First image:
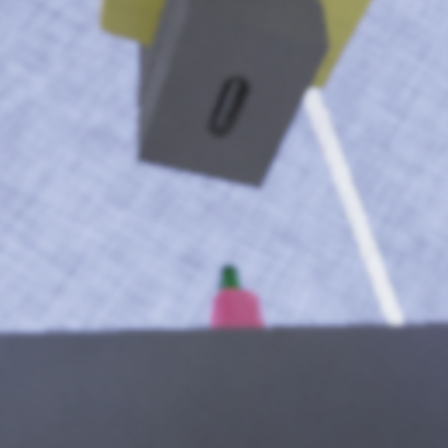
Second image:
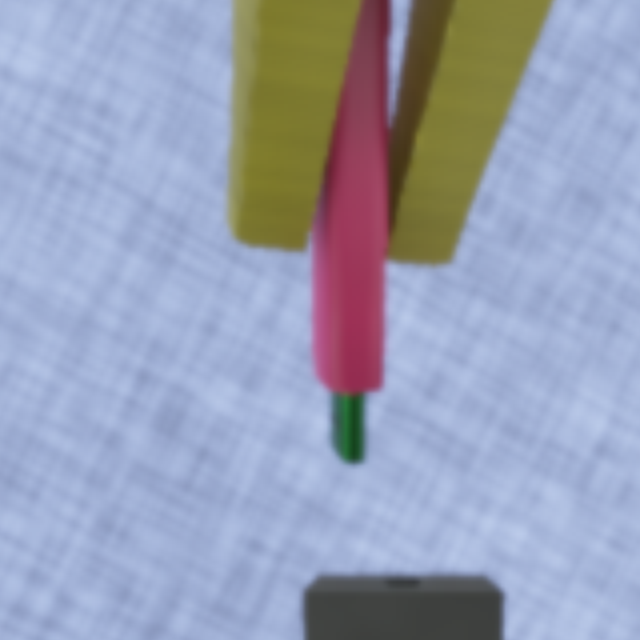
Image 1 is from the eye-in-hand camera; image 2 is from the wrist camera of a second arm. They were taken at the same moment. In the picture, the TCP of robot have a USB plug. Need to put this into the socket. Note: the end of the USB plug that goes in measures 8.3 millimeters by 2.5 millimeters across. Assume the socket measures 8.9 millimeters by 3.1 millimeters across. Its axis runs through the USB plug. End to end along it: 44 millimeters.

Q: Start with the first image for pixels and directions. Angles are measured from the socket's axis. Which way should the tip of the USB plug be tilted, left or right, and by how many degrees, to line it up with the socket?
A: Right, 4 degrees
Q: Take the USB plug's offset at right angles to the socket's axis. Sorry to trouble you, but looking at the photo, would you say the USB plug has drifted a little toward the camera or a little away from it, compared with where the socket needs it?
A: away
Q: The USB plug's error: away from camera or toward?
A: Away from the camera.
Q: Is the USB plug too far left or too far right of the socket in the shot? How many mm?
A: Left, 1.3 mm
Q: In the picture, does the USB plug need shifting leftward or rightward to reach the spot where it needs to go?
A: It needs shifting rightward.
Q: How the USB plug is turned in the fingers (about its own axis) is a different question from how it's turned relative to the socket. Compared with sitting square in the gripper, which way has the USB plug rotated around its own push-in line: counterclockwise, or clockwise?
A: It has rotated clockwise, by 6 degrees.
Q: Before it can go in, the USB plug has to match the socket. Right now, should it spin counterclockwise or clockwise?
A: clockwise
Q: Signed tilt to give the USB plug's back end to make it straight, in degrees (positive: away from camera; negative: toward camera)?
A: +15°
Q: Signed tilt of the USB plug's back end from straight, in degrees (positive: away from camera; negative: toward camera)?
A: -15°
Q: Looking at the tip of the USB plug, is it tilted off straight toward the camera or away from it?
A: Away
